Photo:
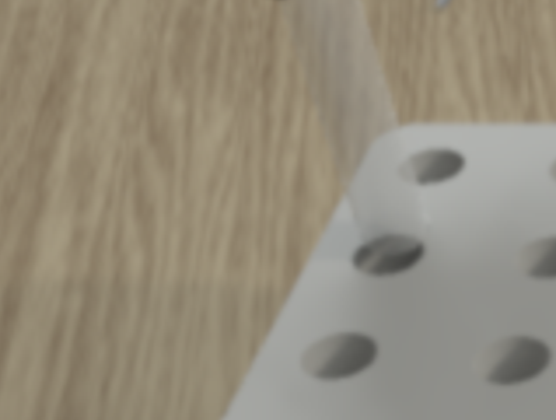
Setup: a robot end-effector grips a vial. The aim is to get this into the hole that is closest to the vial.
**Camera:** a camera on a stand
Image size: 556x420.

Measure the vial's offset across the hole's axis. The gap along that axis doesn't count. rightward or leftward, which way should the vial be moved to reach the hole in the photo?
leftward
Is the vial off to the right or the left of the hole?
It's off to the right.
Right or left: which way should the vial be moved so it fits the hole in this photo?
left
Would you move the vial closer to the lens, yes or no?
Yes
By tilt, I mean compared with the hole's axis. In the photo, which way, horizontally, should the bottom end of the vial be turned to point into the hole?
Left
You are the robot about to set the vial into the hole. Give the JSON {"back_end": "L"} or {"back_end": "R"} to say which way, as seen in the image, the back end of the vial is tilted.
{"back_end": "L"}
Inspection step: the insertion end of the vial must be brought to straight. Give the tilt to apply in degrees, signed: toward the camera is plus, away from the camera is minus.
11°
